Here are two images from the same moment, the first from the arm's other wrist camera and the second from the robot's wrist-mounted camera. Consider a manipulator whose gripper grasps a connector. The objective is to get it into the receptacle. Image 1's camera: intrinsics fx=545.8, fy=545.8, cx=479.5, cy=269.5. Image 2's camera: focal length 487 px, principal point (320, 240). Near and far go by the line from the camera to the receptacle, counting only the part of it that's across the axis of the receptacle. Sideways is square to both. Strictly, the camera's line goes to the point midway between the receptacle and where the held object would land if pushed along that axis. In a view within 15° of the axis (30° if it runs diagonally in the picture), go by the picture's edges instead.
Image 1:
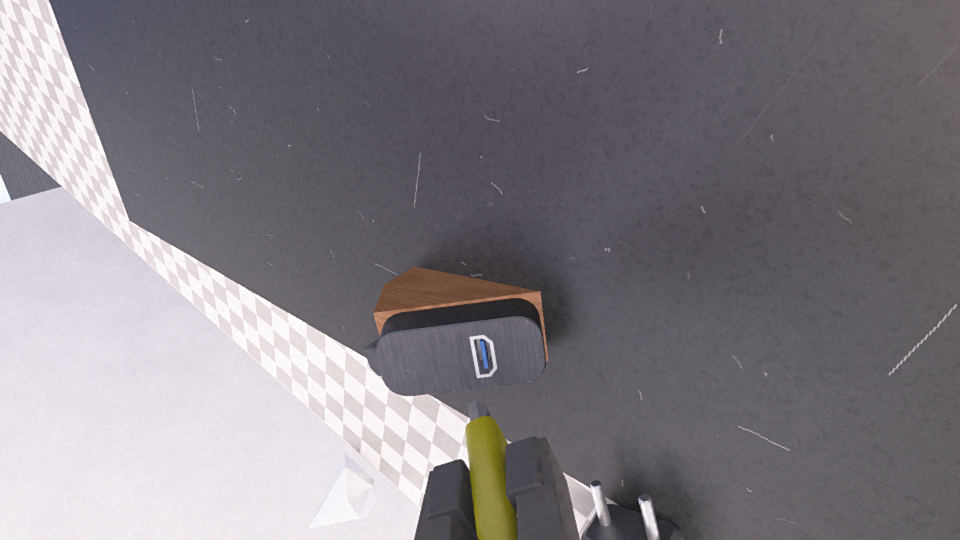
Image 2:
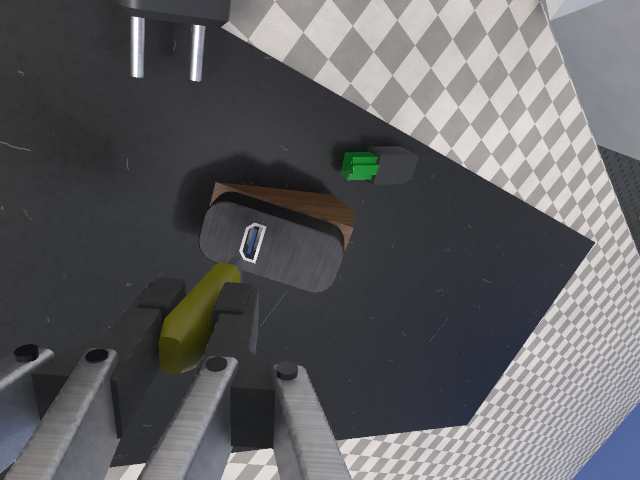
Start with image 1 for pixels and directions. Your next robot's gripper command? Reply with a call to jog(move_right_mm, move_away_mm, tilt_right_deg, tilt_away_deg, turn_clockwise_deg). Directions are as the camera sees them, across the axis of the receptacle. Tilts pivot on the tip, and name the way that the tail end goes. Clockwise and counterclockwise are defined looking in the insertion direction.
jog(-0.1, -0.8, -7, 1, 15)
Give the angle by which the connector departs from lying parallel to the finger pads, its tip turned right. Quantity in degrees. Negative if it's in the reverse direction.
-8
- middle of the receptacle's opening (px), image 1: (484, 356)
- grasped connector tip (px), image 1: (483, 417)
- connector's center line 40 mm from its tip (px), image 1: (503, 530)
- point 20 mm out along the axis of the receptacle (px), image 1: (483, 392)
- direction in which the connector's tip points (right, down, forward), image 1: [-0.10, -0.39, 0.91]
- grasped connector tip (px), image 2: (235, 274)
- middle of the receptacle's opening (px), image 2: (251, 242)
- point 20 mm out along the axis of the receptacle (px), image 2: (241, 263)
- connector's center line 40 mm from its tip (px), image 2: (187, 335)
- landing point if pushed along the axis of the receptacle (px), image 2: (252, 240)
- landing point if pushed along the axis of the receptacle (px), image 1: (484, 358)
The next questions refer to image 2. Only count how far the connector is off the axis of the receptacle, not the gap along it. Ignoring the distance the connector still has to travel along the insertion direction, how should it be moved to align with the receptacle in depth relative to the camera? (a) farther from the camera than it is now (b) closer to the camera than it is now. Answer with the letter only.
a
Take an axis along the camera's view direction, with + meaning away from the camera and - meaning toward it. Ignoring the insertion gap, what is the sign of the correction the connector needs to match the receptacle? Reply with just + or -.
+
